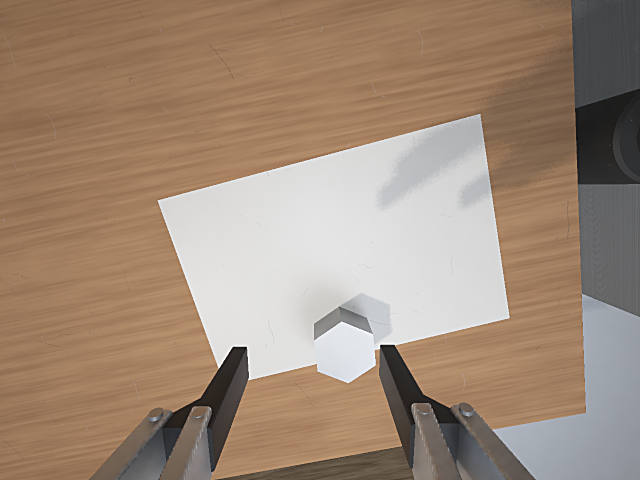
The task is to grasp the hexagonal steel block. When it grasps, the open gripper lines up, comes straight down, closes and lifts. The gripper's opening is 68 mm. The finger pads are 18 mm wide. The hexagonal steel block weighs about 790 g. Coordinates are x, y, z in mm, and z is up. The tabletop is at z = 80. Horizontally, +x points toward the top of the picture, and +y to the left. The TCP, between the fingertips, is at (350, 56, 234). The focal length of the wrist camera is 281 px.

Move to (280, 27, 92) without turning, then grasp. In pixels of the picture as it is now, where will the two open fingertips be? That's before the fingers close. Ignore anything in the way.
(311, 340) and (375, 339)

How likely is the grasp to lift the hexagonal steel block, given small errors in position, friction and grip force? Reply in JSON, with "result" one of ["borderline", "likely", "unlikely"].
{"result": "likely"}
